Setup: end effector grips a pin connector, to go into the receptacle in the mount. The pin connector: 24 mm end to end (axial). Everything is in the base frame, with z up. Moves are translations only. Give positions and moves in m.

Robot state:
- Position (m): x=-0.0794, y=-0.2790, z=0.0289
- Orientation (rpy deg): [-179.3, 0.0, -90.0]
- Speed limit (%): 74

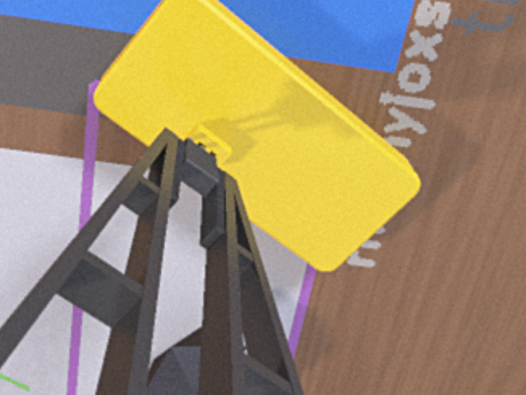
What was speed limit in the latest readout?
74%

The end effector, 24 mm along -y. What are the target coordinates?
x=-0.0794, y=-0.3030, z=0.0289
